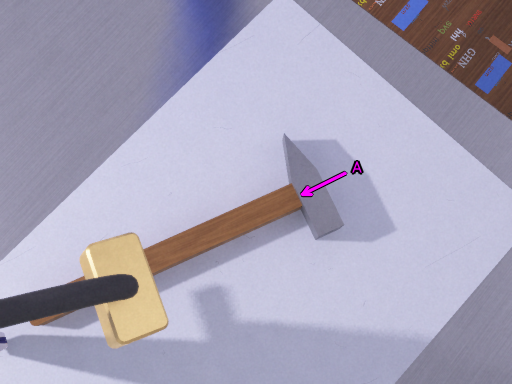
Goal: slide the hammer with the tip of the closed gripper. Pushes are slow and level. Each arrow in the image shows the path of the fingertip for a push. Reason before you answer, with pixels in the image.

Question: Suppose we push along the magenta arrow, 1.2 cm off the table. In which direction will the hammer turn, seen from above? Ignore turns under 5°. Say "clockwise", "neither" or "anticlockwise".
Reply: Center of mass: [289, 202]
Path: [345, 173] to [302, 194]
Looking along the push, its line passes 0.1 cm right of the center of mass.
That leaves almost no lever to turn it.
Answer: neither
